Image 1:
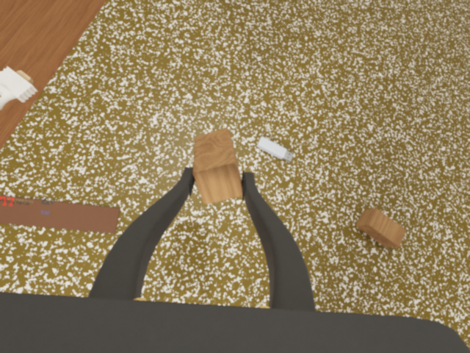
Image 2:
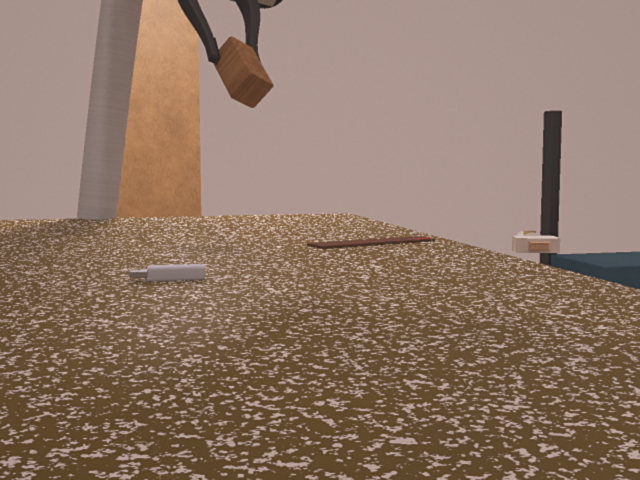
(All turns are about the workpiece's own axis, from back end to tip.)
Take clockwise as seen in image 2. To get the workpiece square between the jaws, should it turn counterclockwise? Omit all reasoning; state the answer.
Yes
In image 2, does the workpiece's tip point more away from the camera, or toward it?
Toward
